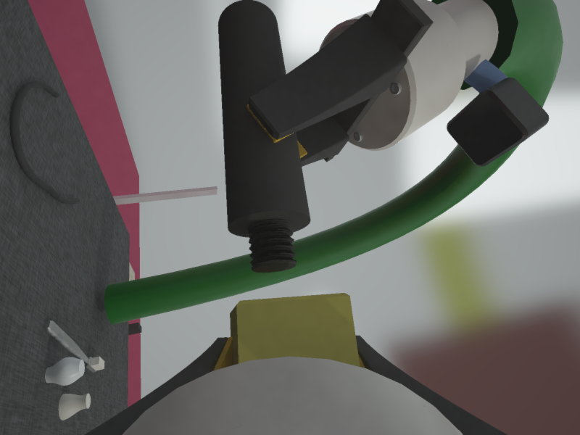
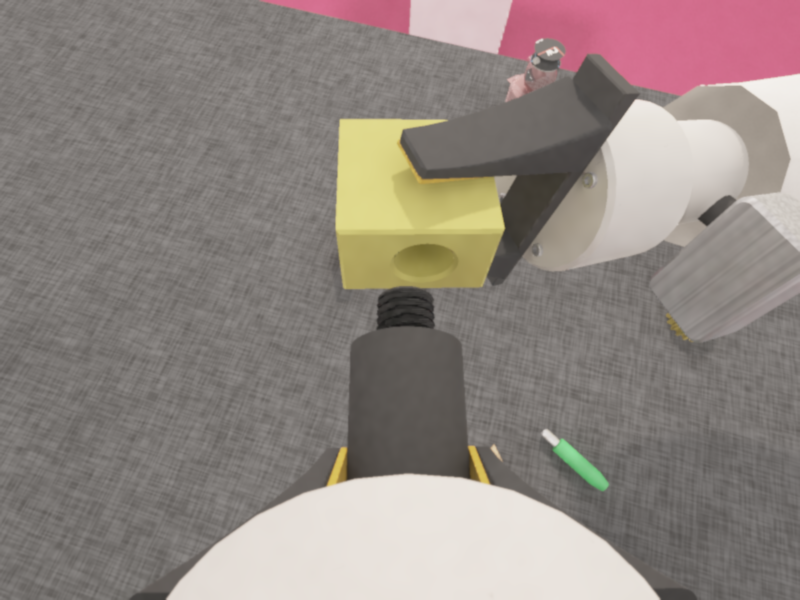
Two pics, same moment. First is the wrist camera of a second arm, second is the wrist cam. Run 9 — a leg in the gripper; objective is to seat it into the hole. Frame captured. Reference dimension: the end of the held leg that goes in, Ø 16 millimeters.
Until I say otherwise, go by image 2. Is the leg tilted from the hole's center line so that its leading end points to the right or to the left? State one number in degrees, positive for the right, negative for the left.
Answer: 1.9
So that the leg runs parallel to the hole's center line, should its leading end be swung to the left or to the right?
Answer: left
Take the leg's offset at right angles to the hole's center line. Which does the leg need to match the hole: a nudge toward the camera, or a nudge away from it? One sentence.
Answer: It needs a nudge away from the camera.
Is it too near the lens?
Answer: Yes
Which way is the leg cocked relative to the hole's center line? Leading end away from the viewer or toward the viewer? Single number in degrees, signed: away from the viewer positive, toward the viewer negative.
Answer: -1.5
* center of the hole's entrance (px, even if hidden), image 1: [279, 302]
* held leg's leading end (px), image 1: [274, 268]
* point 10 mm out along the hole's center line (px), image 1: [276, 270]
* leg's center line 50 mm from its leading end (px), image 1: [260, 140]
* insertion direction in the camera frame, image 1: [0.09, 0.95, -0.31]
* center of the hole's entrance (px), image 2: [424, 264]
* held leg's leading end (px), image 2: [405, 298]
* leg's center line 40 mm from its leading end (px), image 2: [407, 448]
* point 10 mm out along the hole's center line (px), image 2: [426, 293]
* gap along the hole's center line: 1.2 cm
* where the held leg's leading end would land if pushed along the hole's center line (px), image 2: [403, 264]
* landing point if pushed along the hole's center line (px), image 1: [276, 303]
